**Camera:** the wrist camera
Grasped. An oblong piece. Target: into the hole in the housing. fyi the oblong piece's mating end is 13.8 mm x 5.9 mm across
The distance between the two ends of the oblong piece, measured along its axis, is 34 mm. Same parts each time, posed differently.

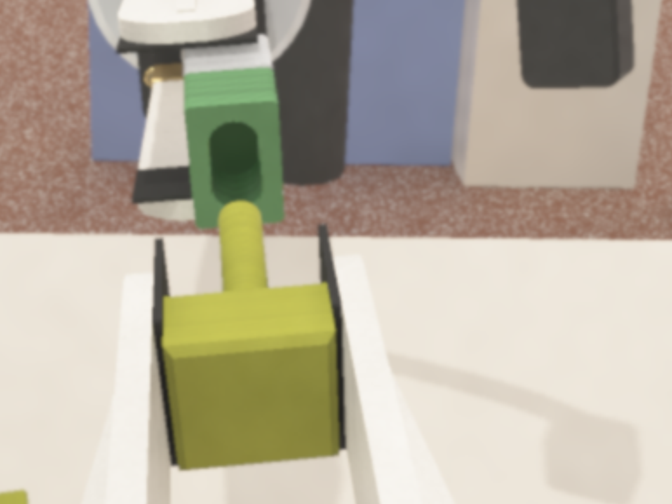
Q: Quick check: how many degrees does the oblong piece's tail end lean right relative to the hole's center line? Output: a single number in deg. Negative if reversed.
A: 0
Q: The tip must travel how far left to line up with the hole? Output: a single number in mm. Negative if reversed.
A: 0.0
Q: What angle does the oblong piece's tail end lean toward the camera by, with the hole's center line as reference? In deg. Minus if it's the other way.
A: 0

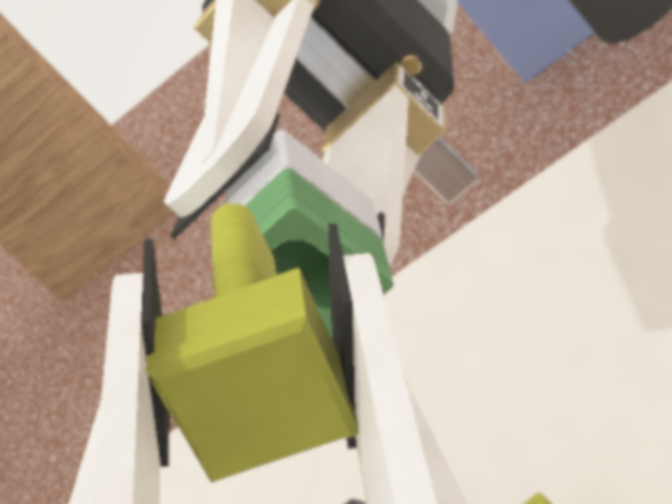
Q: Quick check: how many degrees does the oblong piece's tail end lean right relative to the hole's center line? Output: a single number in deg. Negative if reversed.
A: 0
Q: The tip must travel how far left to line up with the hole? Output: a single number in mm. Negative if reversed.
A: -9.5
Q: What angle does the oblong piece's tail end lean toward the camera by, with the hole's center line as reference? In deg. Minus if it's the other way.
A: 0

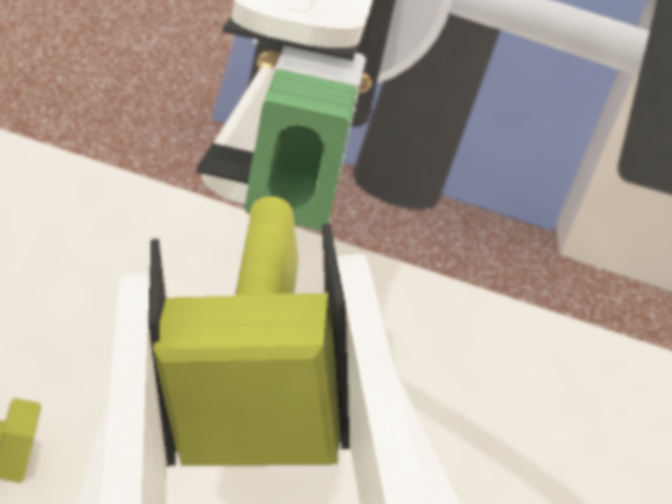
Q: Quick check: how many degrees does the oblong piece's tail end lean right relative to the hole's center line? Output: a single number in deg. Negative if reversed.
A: +5
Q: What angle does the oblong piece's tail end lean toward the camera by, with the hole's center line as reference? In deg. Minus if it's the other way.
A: -3

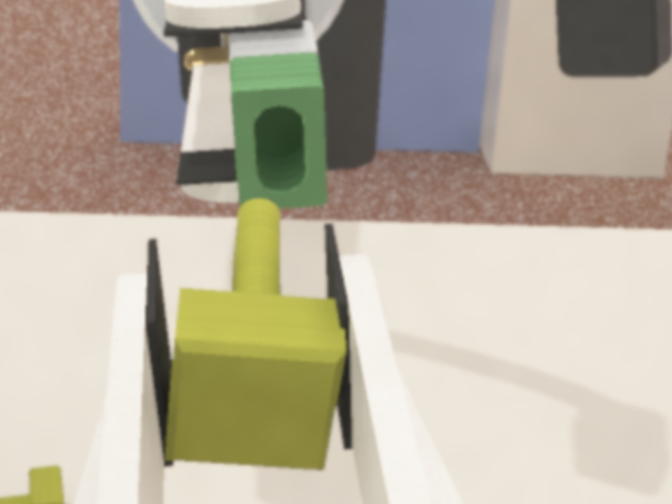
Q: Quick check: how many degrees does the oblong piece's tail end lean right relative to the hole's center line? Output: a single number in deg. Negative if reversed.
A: -3
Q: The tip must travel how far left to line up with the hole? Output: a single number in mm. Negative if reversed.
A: -4.4
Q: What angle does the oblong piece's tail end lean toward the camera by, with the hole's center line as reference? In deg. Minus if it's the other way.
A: -1

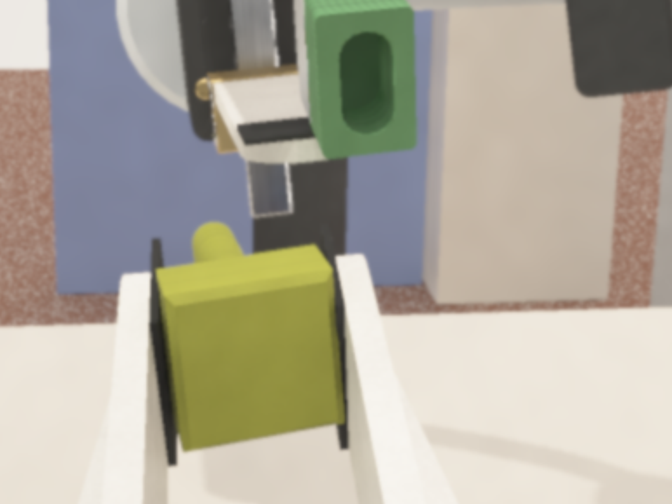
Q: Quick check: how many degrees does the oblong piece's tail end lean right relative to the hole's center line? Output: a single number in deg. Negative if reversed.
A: +7
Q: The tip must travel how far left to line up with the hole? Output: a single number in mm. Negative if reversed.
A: -28.5
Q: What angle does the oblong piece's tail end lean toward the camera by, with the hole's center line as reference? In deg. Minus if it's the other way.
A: +9
